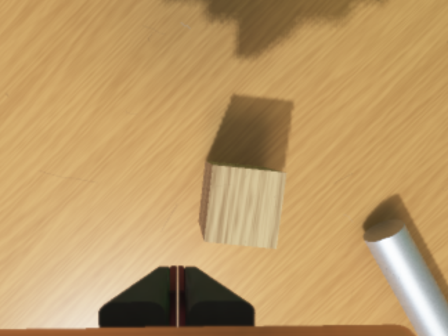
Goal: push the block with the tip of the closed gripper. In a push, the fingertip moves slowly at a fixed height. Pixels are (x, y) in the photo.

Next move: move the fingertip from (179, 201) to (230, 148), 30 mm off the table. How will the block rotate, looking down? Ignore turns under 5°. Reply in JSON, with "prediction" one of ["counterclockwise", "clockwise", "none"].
{"prediction": "clockwise"}
